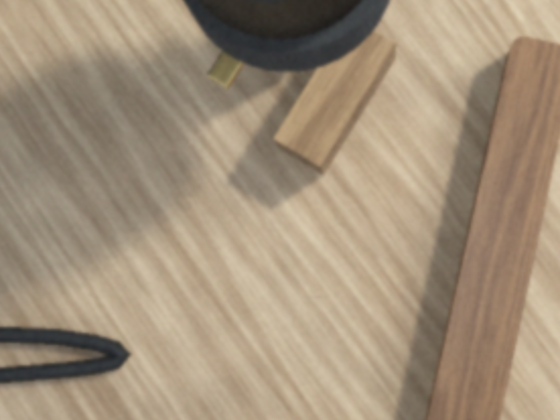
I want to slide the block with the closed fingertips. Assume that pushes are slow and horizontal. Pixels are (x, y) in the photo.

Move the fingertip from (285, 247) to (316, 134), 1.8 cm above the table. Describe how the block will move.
It slides along with almost no turn.
